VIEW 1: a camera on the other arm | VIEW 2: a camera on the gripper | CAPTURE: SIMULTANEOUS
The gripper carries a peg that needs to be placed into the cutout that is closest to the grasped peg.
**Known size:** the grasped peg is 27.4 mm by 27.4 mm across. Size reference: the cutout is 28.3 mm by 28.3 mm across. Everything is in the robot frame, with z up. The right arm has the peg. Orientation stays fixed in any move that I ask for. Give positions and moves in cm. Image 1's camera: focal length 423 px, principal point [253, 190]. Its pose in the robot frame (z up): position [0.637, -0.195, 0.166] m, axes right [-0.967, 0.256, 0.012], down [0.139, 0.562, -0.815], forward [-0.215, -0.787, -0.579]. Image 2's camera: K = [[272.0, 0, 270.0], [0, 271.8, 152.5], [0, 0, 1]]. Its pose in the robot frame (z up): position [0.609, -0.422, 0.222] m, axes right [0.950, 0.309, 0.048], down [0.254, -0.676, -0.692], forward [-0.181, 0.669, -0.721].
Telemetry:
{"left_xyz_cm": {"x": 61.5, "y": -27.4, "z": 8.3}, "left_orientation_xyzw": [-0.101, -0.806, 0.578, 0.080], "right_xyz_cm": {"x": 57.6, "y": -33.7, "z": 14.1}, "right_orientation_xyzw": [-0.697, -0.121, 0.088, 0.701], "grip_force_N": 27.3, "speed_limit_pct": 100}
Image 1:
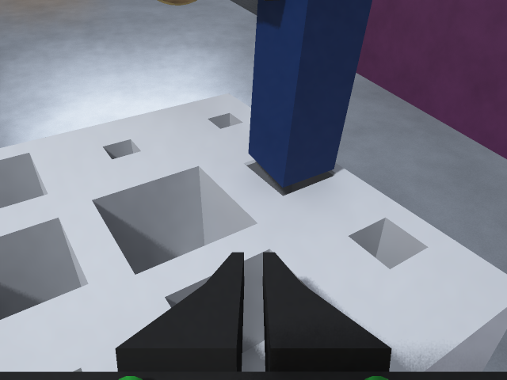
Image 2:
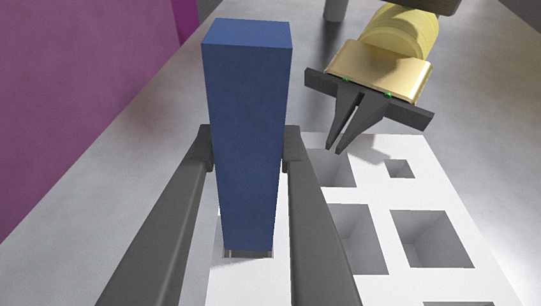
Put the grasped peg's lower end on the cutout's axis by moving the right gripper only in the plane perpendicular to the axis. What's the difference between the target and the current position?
{"x": 0.0, "y": -0.1, "z": 0.0}
